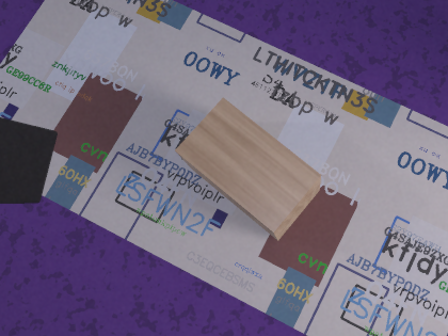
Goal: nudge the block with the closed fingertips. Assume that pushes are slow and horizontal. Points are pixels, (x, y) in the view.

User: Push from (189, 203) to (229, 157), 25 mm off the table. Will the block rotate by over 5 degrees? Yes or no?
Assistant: Yes
